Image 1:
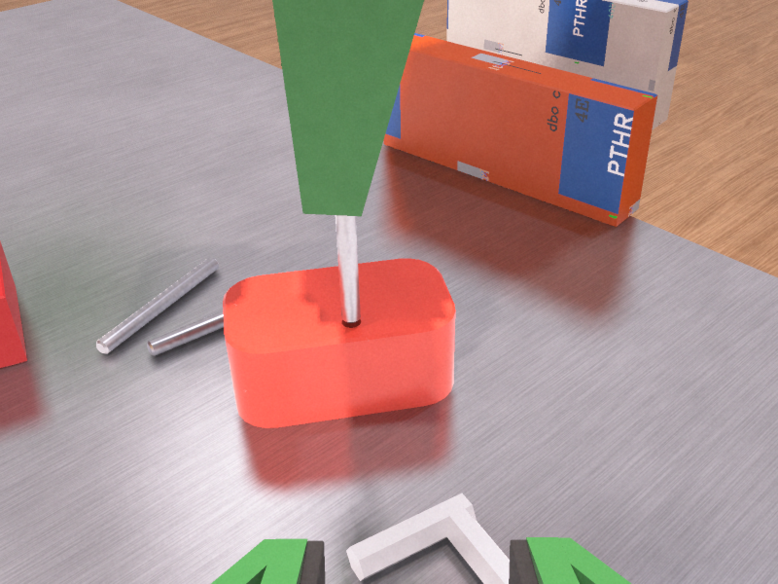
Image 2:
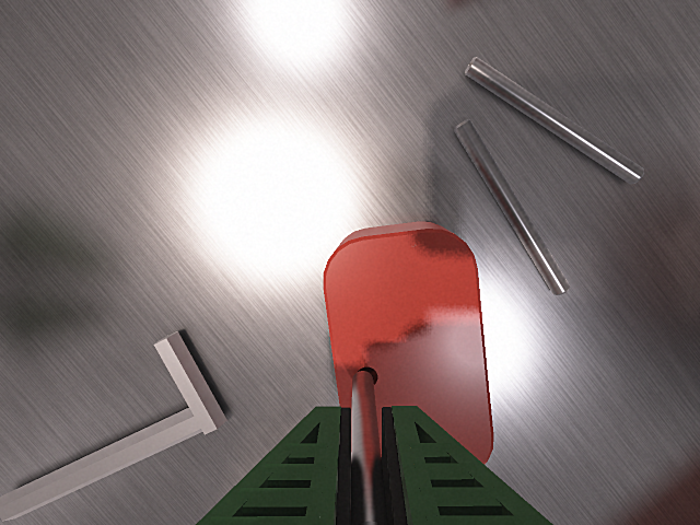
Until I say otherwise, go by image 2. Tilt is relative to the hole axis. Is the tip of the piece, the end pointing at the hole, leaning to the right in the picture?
No

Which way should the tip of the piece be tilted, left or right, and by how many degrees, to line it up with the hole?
Right, 3 degrees

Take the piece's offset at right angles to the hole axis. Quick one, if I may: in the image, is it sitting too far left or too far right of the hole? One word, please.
left
